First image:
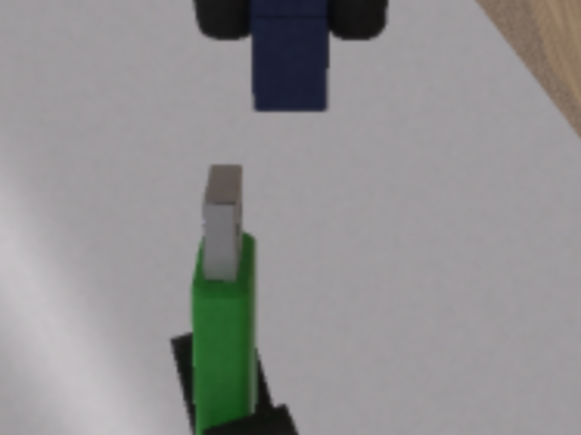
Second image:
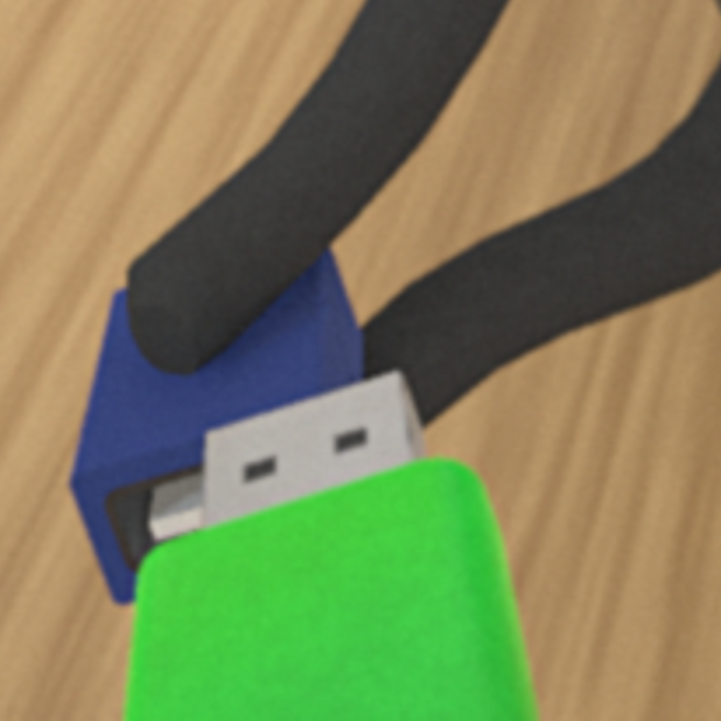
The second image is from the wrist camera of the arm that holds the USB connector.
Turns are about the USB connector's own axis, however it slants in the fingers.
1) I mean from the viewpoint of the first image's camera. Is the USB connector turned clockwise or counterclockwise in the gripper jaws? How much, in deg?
Clockwise, 18°
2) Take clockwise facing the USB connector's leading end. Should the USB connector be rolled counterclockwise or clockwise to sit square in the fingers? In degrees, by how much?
Counterclockwise, 18°
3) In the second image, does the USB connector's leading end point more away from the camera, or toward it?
Away
